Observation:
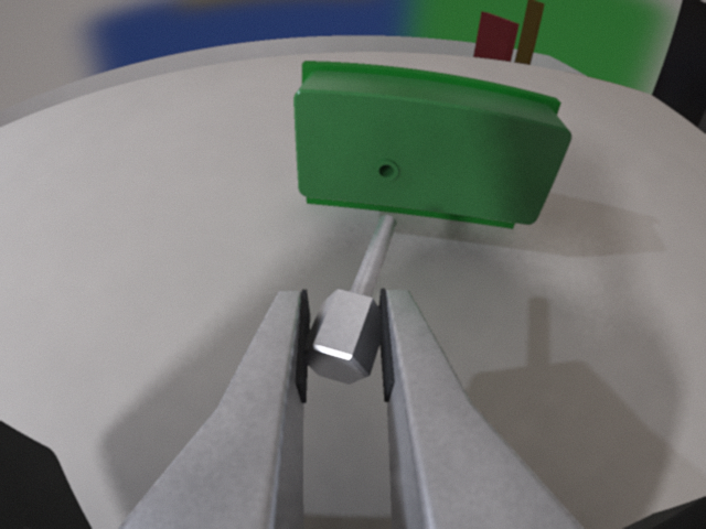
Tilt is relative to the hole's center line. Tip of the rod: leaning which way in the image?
Right

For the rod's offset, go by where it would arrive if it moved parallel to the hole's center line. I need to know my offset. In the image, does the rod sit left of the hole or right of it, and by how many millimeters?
Right of it, 1 mm

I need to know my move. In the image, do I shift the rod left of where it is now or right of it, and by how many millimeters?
Left of it, 1 mm

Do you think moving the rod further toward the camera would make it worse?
Yes

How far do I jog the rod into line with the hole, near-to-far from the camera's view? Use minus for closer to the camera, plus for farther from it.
+4 mm
